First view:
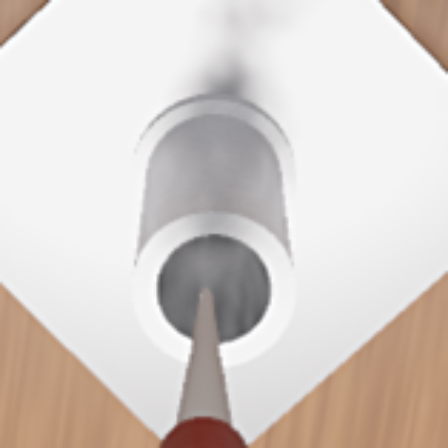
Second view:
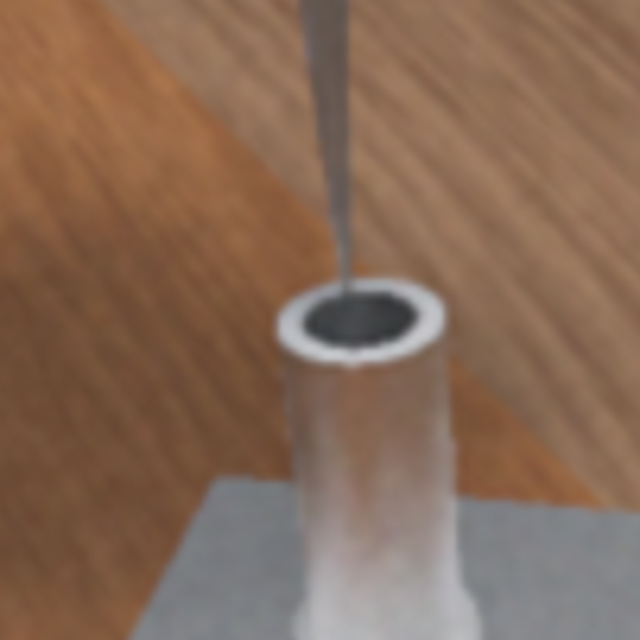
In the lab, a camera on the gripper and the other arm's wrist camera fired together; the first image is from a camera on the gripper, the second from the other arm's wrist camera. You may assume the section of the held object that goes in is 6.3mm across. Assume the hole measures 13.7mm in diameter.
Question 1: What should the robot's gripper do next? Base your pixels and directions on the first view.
It's lined up and straight, so slide it straight in.
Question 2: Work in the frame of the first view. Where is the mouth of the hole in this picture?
(213, 290)
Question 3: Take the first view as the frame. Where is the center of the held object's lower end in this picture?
(206, 293)
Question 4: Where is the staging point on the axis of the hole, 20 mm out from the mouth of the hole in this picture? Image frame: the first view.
(214, 355)
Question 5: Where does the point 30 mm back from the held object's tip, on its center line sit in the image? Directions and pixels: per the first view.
(204, 398)
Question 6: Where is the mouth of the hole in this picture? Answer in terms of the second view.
(361, 319)
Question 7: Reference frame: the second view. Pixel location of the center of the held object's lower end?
(347, 290)
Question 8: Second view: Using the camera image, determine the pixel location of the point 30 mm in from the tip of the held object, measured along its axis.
(326, 44)
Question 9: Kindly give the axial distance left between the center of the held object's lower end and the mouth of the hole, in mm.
3.7 mm
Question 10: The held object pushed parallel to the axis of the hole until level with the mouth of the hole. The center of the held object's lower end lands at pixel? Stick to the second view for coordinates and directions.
(349, 318)
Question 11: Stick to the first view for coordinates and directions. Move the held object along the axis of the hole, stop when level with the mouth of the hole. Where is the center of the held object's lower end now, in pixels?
(206, 282)
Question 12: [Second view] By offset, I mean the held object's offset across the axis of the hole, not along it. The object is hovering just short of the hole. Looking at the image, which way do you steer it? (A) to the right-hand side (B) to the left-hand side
A
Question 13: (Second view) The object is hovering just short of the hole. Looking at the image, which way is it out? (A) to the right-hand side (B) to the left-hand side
B
